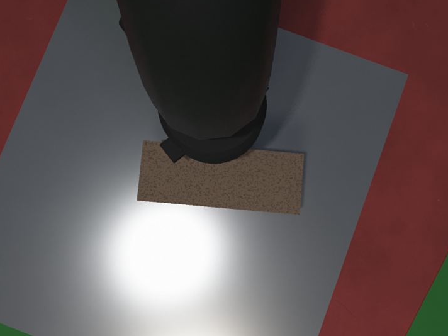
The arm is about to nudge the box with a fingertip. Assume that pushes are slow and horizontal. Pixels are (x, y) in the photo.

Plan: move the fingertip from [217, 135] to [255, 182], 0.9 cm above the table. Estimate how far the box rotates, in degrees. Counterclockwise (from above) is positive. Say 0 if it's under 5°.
-24
